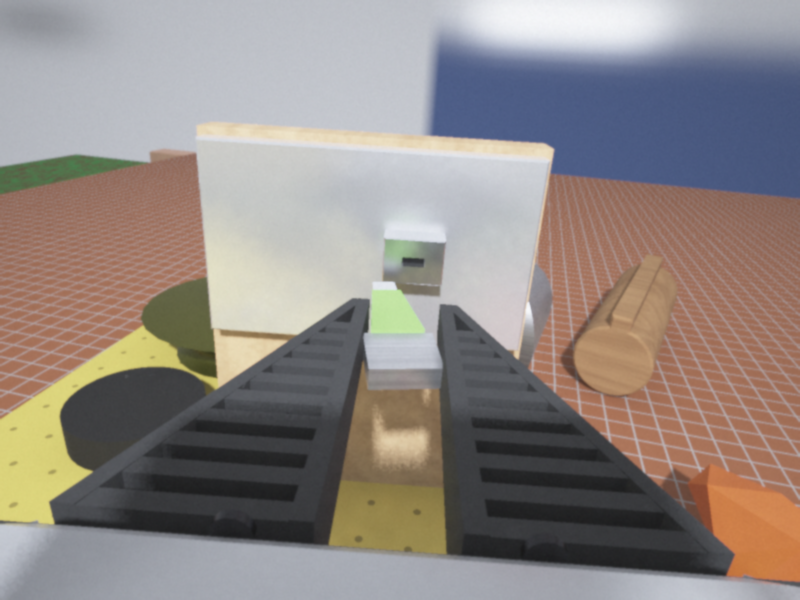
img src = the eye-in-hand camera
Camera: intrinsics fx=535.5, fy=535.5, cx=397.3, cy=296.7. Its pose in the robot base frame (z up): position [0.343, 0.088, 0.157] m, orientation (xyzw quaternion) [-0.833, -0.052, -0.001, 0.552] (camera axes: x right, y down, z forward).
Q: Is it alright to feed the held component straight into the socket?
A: Not yet. Swing the held component's tail end 9° to the left, pivoting on its tip. Shift the held component 8.3 mm to the right and 6.5 mm toward the viewer. Then guide it straight in.

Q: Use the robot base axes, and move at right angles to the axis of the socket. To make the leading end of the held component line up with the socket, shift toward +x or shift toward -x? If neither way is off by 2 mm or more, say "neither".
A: +x

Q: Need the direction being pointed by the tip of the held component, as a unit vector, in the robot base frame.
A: [-0.21, 0.98, 0.01]

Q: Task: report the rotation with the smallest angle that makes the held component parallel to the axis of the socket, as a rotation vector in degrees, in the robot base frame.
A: [-1, 0, -9]

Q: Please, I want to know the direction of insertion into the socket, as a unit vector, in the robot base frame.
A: [-0.04, 1.00, 0.00]

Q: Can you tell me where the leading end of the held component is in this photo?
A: [383, 286]

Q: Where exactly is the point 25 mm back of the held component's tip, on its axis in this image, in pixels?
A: [392, 323]

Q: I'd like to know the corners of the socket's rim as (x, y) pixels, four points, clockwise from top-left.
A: [402, 257], [425, 258], [424, 267], [401, 266]

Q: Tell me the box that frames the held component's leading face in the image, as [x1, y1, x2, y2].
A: [371, 281, 394, 290]

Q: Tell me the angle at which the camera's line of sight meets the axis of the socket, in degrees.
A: 19°

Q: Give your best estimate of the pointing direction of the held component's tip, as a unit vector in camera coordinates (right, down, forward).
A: [-0.12, -0.41, 0.91]

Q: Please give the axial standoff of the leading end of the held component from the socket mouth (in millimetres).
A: 6.0 mm

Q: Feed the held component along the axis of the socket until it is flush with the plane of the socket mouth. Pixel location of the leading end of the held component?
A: [384, 278]
